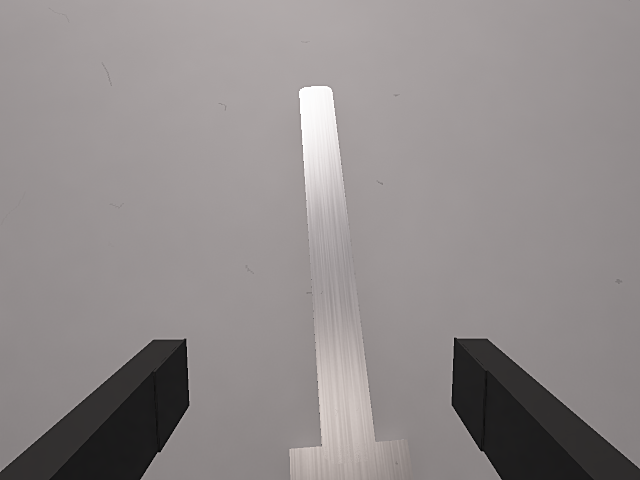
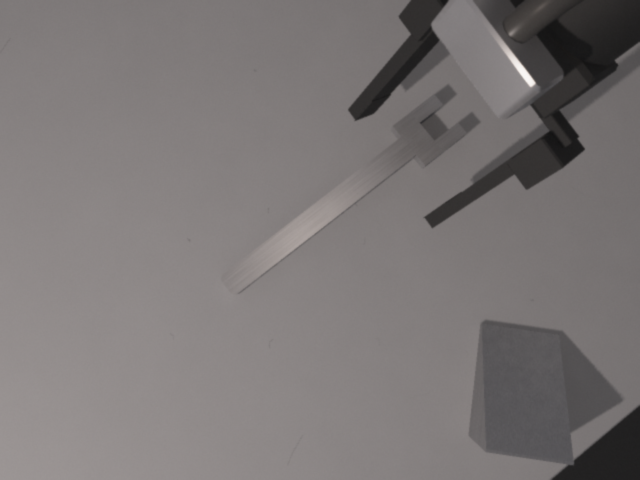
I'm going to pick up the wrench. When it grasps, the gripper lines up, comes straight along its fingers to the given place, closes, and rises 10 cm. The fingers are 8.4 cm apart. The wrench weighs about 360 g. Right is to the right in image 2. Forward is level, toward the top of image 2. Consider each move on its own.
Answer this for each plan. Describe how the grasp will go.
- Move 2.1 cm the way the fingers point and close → It's held firmly, and lifts cleanly.
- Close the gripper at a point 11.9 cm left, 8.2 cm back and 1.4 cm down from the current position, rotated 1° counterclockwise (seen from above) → It swings in the fingers, since they grip too far from its center of mass.
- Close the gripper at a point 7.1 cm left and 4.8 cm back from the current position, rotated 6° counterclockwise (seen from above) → The fingers miss it, and close on air.
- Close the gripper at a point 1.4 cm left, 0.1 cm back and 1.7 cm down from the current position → It's held firmly, and lifts cleanly.
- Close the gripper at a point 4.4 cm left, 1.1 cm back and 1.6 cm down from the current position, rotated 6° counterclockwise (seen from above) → It's held firmly, and lifts cleanly.
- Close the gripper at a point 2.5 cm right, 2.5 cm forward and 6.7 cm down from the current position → A finger hits the table on the way in.
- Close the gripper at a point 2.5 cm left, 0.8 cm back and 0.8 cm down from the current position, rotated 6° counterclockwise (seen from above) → The fingers miss it, and close on air.
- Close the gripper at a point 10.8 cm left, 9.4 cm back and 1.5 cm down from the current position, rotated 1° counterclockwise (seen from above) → It swings in the fingers, since they grip too far from its center of mass.
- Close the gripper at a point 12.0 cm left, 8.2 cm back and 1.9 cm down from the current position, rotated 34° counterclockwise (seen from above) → It swings in the fingers, since they grip too far from its center of mass.
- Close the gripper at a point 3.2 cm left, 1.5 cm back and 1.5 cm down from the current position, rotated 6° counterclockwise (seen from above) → It's held firmly, and lifts cleanly.
